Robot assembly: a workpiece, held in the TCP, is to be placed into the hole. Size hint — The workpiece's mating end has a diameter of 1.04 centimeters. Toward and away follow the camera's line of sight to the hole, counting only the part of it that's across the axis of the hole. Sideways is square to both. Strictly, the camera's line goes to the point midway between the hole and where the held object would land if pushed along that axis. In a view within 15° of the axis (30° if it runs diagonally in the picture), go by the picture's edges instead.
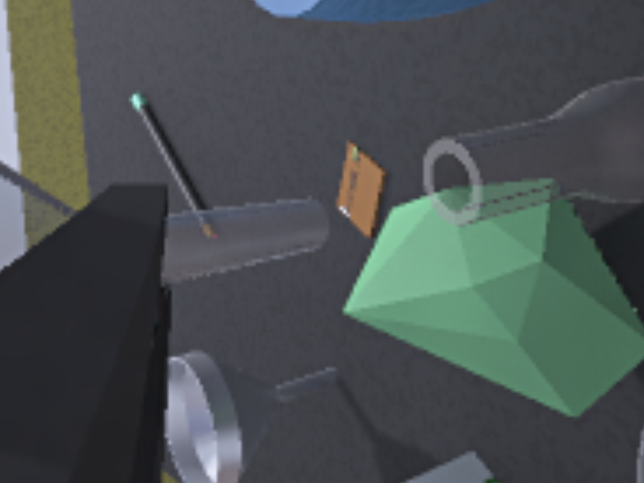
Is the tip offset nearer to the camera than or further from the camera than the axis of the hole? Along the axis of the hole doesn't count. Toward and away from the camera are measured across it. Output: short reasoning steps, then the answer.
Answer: Tip at (312, 223), hole at (451, 182)
Gap along the axis ≈ 37.9 mm
Pushed straight in, it lands at (475, 184)
Its miss has a component of 23.3 px nearer to the camera
Scale that way ≈ 3.35 px/mm
Offset = 23.3 / 3.35 = 7.0 mm
Answer: Nearer

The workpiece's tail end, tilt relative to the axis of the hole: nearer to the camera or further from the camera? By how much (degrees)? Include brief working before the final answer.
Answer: If it were straight, the workpiece would be seen about 59° from end-on
It's seen about 49° from end-on
Its tail end leans 59 - 49 = 10° nearer to the camera, so its tip points further from the camera
Answer: 10° nearer
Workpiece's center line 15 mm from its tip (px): (241, 235)
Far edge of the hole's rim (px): (433, 186)
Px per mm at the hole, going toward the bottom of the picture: 5.2
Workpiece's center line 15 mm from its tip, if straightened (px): (234, 242)
